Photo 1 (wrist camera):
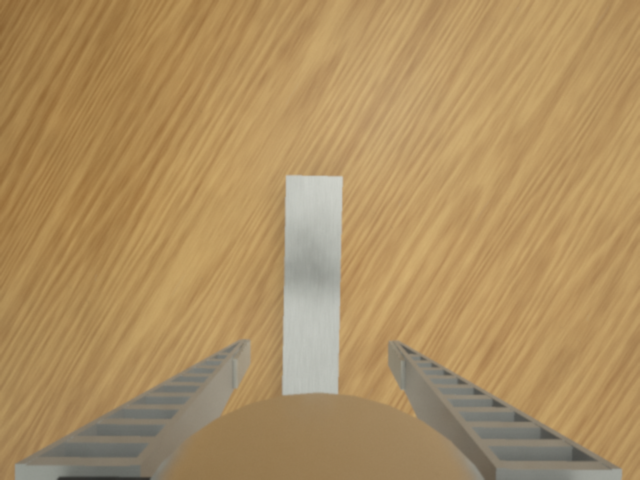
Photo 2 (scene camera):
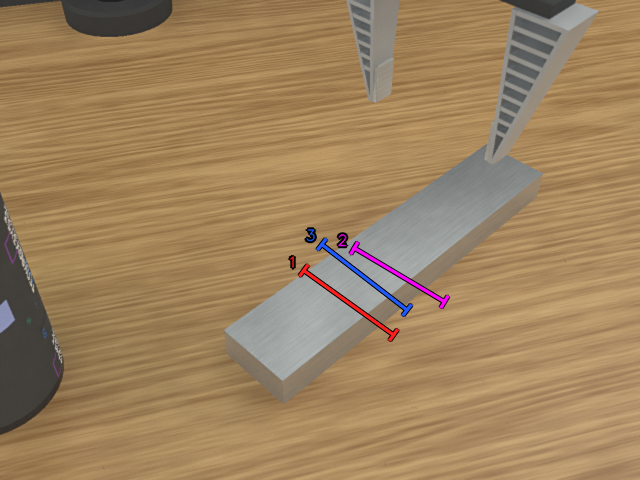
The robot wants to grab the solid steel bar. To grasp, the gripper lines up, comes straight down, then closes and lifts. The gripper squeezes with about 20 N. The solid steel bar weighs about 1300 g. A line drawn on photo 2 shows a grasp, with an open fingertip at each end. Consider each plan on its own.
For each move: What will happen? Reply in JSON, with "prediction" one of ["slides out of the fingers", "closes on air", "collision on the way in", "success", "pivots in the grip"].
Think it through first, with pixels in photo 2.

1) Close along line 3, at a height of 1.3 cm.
Open fingertips: (321, 244) and (407, 310)
Way in: clear.
The fingers overlap it by 0.6 cm from their tips.
Width at the pads: 4.1 cm
Once gripped, the pads press on it head-on.
Weight: about 1300 g
Center of mass: (399, 255), 2.8 cm horizontally from the middle of where it's gripped
That's more twist than the pads can resist.
Answer: {"prediction": "pivots in the grip"}

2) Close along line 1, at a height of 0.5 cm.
Open fingertips: (303, 270) and (393, 334)
Way in: clear.
The fingers overlap it by 1.4 cm from their tips.
Width at the pads: 4.1 cm
Once gripped, the pads press on it head-on.
Weight: about 1300 g
Center of mass: (399, 255), 4.2 cm horizontally from the middle of where it's gripped
That's more twist than the pads can resist.
Answer: {"prediction": "pivots in the grip"}
